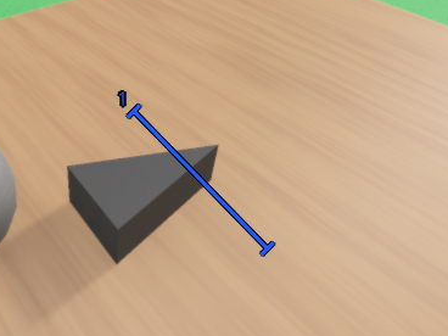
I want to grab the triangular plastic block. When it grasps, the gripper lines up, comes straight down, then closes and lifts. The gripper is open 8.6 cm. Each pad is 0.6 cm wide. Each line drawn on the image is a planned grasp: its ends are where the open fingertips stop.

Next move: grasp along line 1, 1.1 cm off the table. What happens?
It's held firmly, and lifts cleanly.
